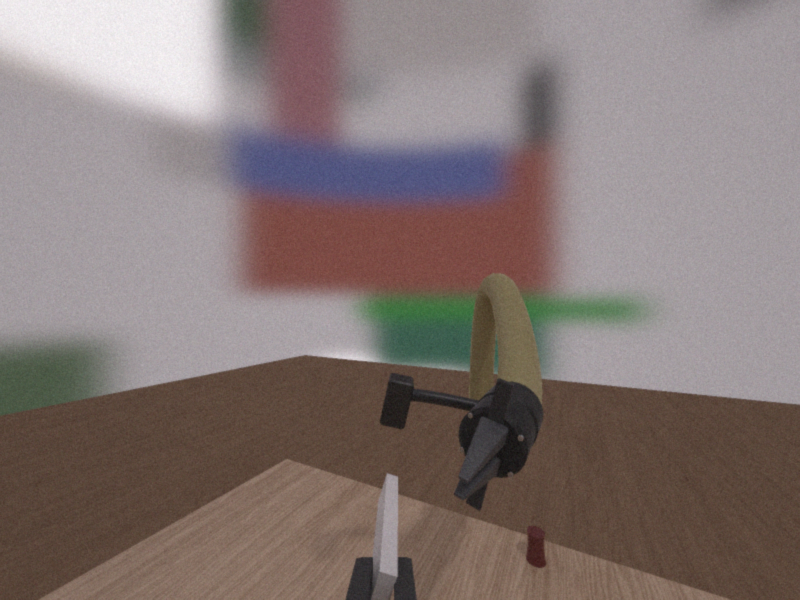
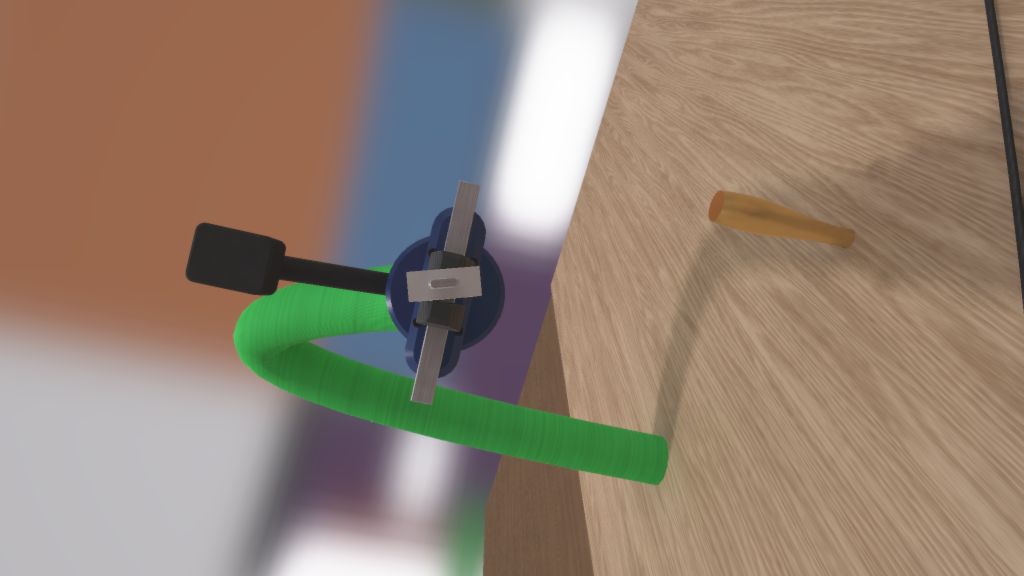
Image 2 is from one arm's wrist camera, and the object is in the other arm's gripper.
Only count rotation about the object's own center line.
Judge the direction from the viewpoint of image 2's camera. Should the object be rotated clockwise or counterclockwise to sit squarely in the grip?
clockwise

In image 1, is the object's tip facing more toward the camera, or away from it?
away

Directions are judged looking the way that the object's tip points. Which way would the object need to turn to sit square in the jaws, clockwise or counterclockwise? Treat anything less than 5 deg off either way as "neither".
counterclockwise
